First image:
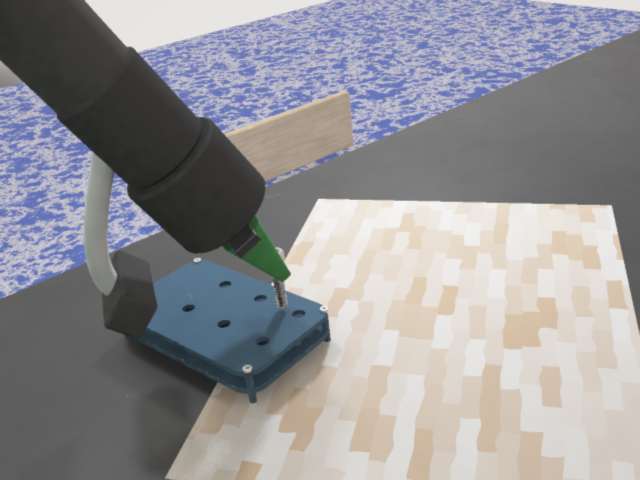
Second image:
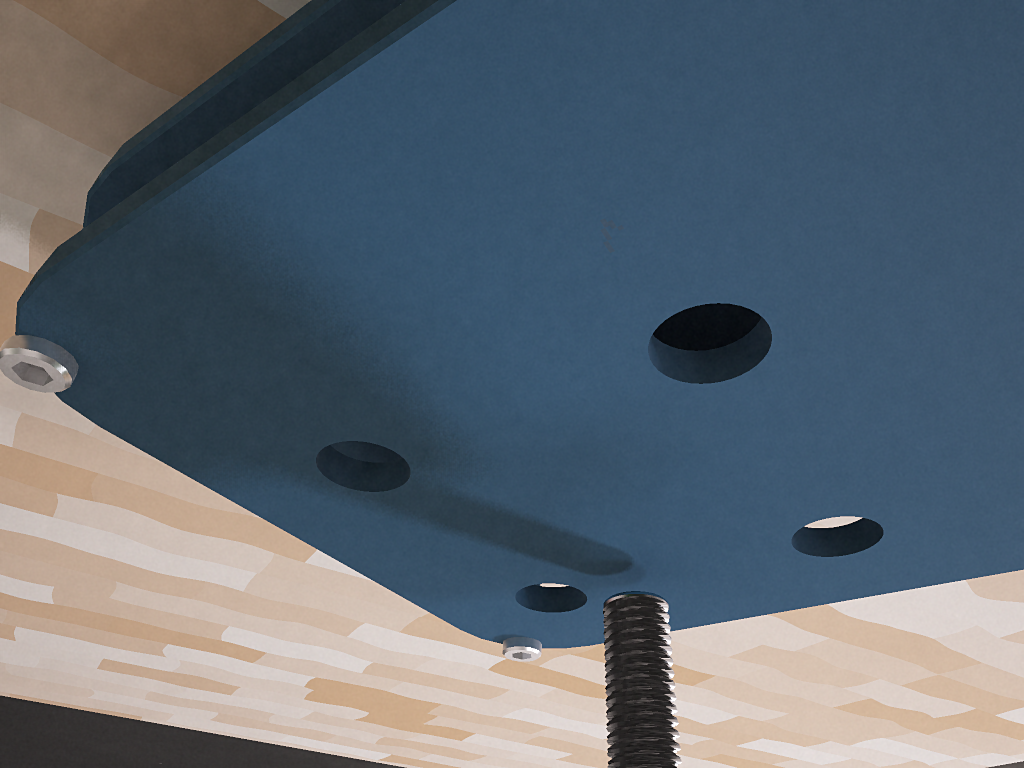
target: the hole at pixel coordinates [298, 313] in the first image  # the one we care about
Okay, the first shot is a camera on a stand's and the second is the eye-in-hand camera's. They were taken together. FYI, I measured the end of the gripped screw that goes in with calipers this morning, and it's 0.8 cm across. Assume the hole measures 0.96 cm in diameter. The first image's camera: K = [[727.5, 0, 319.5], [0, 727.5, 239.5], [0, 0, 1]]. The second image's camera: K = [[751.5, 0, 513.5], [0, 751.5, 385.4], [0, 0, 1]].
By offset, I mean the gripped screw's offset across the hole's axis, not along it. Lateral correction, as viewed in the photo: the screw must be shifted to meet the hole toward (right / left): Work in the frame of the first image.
Right
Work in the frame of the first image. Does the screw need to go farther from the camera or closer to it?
Closer to the camera, by 8.0 mm.
